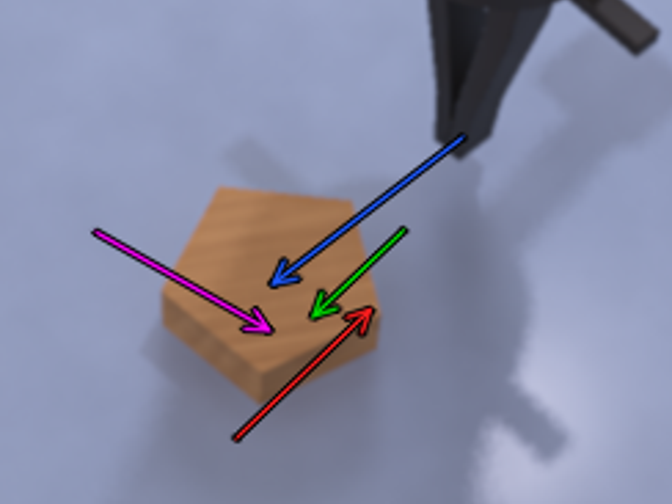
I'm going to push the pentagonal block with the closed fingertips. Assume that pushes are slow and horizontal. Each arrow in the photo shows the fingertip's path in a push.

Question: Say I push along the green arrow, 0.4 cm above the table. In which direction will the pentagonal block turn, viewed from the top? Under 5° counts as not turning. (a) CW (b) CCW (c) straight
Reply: a
